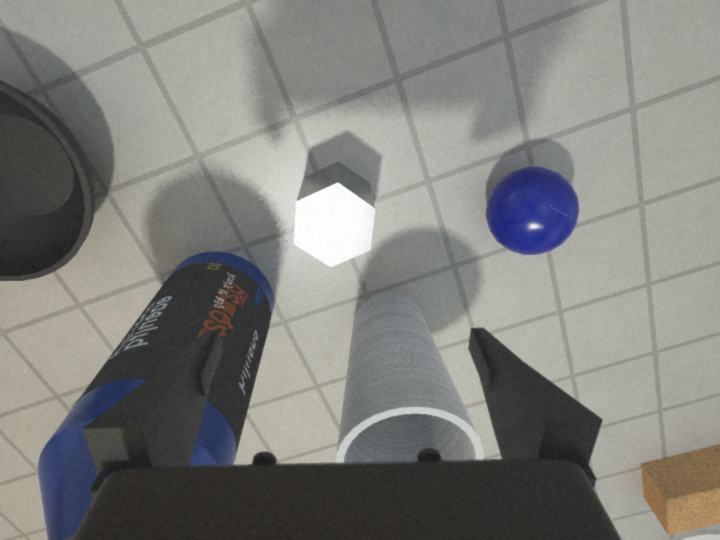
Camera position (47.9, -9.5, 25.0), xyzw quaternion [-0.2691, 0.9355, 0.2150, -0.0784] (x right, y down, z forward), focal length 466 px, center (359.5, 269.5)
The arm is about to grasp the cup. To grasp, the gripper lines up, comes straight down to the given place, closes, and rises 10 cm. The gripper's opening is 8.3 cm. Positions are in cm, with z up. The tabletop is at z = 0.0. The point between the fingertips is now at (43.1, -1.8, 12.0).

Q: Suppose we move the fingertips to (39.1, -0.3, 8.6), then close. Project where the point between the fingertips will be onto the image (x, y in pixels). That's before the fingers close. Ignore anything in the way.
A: (407, 358)

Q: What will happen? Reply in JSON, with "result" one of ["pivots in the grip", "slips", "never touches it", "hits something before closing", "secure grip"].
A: {"result": "slips"}
